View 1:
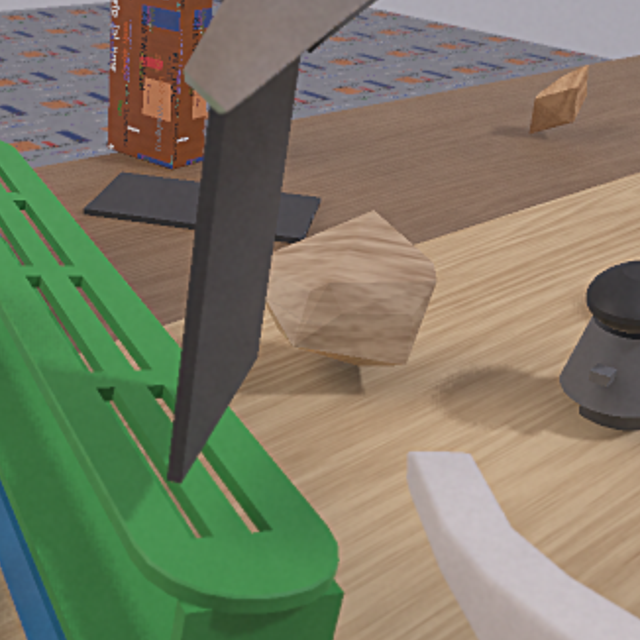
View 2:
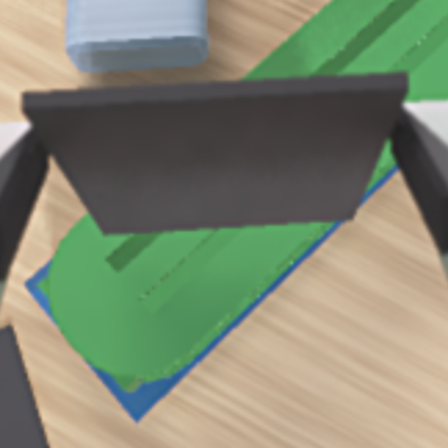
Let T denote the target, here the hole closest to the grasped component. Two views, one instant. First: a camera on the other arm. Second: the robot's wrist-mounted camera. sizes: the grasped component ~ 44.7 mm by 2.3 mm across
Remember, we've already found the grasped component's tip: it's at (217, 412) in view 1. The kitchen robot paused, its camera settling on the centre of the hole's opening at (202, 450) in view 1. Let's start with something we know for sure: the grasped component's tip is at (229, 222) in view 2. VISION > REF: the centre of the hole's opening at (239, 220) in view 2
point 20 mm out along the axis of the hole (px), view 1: (222, 341)
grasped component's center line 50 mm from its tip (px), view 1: (256, 111)
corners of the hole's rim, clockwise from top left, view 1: (146, 385), (164, 384), (273, 530), (251, 532)
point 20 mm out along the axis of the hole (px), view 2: (243, 201)
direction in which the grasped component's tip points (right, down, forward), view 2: [-0.04, 0.41, 0.91]
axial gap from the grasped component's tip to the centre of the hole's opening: 8.7 mm
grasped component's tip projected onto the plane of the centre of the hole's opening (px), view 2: (228, 229)
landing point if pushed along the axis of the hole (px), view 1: (208, 459)
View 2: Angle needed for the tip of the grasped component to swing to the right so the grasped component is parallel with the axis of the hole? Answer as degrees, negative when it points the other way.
-2
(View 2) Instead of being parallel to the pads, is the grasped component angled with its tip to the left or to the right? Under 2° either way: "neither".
neither
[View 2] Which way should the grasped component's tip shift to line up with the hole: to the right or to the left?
right
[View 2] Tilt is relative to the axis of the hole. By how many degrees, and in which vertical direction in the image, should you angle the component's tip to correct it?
2° up
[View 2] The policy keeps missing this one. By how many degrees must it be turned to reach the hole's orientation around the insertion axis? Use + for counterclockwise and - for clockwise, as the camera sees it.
39°
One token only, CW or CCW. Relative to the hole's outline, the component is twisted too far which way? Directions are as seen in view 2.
CW
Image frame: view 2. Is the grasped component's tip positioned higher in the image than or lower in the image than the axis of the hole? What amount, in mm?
lower, 1.8 mm
